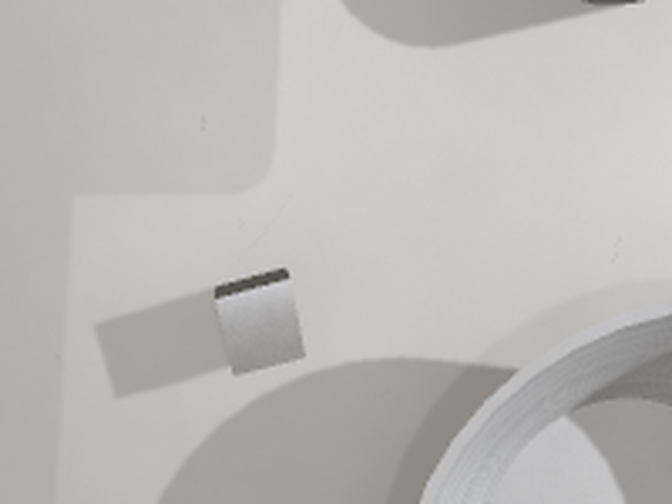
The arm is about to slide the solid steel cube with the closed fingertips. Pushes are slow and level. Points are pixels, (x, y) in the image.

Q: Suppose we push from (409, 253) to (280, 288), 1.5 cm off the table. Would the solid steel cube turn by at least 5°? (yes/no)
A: yes
